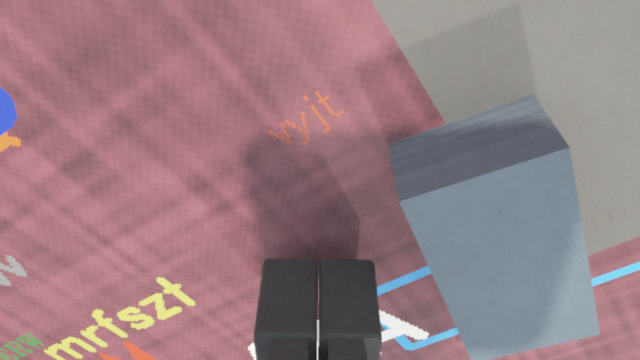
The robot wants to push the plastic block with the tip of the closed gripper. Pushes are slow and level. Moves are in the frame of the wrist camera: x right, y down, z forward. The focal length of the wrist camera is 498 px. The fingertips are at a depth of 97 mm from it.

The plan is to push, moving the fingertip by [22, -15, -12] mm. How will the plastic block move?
It slides, and turns clockwise by about 25° (seen from above).
